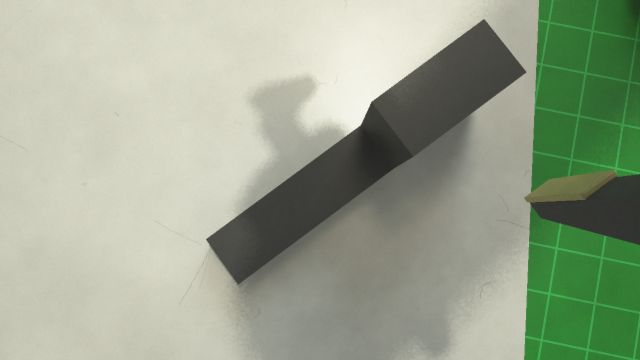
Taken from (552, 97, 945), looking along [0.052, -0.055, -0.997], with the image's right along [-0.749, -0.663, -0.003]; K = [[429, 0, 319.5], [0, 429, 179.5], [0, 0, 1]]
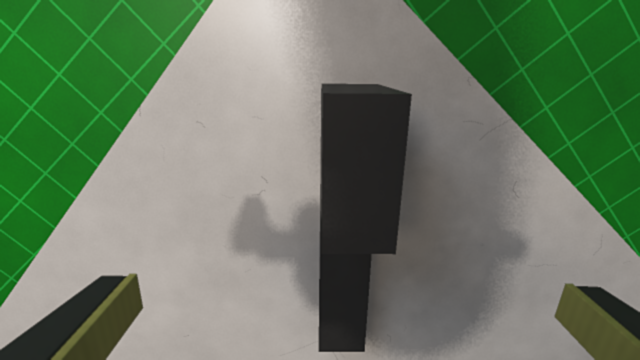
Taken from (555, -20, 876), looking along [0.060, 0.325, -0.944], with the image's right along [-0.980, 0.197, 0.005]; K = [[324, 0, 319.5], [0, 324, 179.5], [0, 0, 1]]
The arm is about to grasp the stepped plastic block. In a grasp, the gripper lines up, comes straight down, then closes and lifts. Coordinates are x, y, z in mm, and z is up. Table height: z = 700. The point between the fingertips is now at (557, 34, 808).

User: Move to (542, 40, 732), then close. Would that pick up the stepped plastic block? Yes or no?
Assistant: Yes
